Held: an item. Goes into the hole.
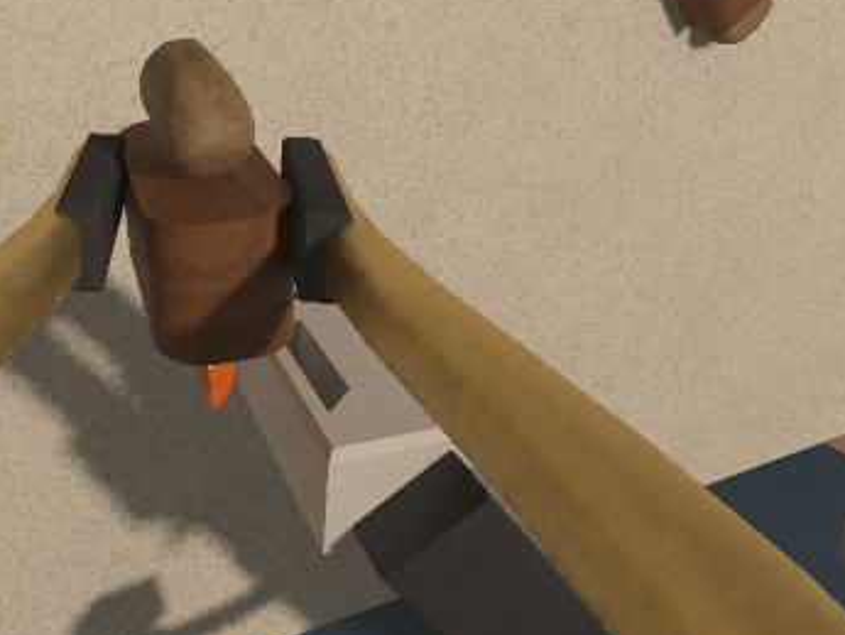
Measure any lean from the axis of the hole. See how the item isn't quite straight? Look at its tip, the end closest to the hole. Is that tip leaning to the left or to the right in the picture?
Right
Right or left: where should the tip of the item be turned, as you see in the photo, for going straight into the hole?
left
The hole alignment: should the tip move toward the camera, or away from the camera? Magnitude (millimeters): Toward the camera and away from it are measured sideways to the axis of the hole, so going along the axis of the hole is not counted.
Away, 8 mm
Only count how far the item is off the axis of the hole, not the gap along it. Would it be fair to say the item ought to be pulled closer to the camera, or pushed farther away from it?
pushed
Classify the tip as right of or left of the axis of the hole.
Left
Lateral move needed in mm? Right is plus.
19 mm
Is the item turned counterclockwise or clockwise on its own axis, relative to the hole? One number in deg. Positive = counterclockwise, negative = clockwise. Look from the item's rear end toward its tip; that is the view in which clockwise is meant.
-3
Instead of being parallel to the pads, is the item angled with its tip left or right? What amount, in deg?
Right, 4°
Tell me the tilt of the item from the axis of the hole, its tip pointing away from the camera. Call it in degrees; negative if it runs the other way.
1
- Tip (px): (208, 372)
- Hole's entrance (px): (308, 354)
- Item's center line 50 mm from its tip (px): (192, 126)
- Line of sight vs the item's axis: 49°
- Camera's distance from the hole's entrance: 14.8 cm
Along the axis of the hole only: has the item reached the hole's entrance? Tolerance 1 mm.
Yes
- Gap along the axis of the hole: 1 mm
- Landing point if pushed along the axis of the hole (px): (208, 375)
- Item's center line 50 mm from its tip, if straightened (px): (204, 124)
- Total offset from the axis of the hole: 21 mm
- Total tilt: 2°
